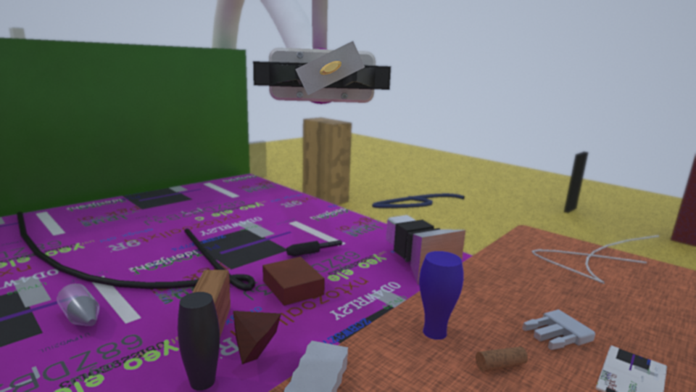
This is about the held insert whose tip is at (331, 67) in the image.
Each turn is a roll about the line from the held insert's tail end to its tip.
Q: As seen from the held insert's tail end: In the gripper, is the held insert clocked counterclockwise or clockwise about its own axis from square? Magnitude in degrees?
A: Clockwise, 27.2 deg

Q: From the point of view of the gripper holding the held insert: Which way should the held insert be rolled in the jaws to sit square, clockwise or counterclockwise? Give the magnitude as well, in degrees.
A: Counterclockwise, 27.2 deg

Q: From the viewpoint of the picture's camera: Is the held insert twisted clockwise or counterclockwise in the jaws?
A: Counterclockwise
